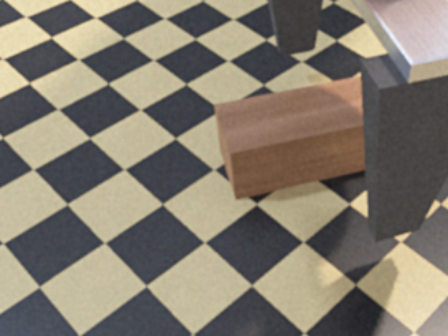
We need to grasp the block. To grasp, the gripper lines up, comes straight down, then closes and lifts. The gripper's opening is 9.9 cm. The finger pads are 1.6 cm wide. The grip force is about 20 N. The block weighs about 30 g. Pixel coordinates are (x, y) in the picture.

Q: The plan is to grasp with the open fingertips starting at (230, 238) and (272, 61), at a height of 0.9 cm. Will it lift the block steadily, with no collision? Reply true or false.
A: true
